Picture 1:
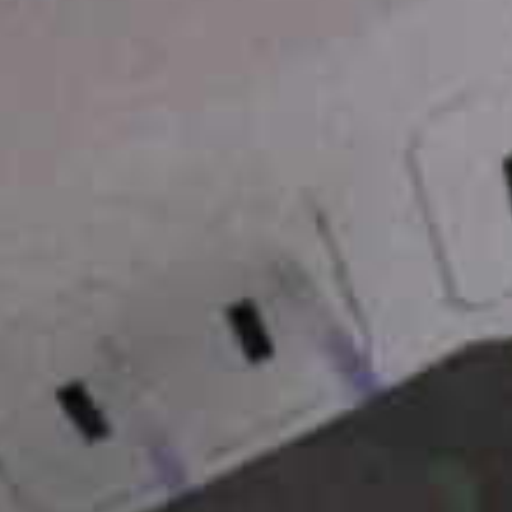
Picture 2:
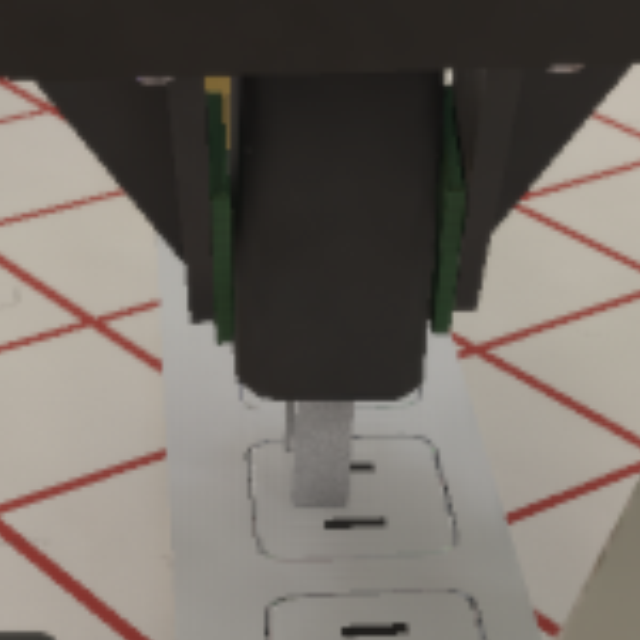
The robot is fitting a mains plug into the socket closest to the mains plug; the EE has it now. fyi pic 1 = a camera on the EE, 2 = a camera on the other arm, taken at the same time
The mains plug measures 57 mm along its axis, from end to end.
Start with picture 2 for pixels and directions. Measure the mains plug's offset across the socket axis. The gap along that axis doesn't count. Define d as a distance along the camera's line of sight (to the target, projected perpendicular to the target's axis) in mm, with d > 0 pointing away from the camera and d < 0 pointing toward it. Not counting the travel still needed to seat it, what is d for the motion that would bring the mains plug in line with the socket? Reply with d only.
-3.5
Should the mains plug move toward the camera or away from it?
toward
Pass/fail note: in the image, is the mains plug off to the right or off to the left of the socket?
Off to the left
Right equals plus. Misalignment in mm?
-3.9 mm
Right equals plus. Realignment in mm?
3.9 mm
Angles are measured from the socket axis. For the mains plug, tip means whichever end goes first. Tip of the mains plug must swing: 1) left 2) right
2
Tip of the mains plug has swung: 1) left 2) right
1
